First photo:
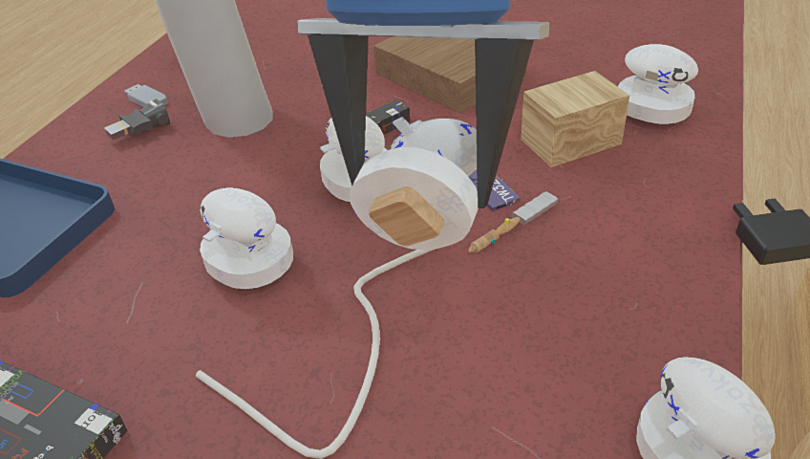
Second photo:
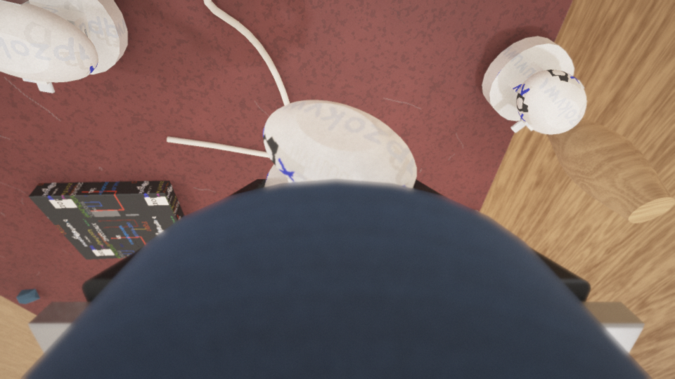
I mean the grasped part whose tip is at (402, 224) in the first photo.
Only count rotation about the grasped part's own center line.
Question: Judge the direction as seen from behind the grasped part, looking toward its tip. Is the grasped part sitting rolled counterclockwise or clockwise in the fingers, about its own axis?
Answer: Clockwise

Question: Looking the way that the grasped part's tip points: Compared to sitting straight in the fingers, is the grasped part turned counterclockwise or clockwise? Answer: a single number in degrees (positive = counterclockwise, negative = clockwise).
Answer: -31
